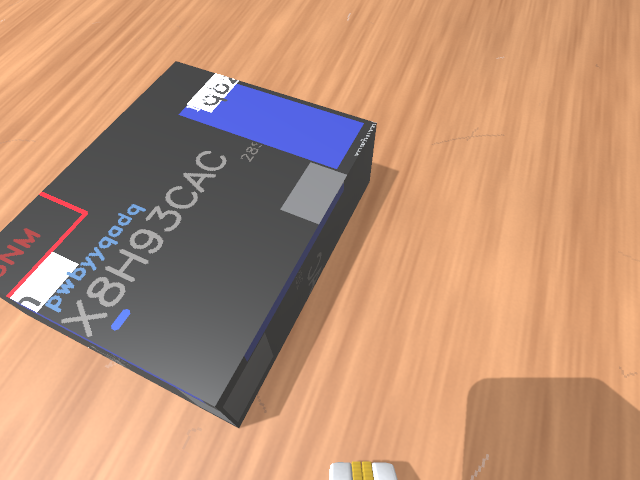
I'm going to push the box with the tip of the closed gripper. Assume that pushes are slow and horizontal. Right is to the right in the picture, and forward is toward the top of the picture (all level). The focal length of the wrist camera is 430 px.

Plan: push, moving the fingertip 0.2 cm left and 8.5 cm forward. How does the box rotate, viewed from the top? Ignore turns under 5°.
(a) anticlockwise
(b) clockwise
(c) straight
a
